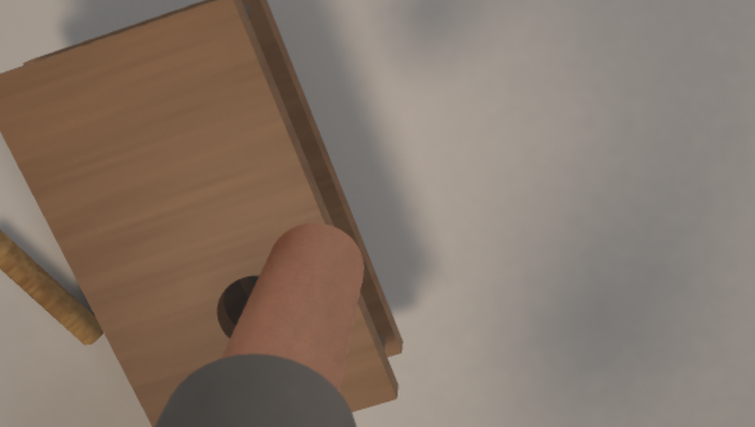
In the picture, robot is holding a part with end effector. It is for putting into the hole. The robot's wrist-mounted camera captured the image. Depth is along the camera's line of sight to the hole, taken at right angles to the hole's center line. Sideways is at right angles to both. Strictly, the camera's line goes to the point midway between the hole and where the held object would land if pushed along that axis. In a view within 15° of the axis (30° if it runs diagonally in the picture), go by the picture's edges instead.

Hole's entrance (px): (260, 314)
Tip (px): (316, 266)
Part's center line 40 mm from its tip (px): (274, 393)
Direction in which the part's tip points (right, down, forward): [-0.02, -0.27, 0.96]
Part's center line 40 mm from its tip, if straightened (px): (271, 394)
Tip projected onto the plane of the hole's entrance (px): (340, 198)

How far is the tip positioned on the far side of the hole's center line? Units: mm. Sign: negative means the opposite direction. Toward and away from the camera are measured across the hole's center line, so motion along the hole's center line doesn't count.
-36.3

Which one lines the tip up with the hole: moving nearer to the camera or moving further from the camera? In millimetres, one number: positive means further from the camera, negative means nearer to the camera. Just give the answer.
+36.3

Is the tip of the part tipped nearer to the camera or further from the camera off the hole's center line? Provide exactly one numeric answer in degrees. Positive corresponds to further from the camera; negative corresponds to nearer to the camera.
0
